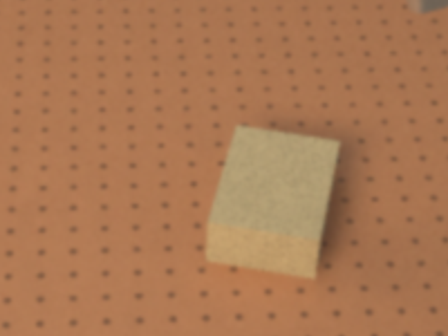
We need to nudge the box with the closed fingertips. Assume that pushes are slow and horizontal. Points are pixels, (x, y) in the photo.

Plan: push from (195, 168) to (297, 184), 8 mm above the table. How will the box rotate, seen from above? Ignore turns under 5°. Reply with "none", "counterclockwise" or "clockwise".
clockwise
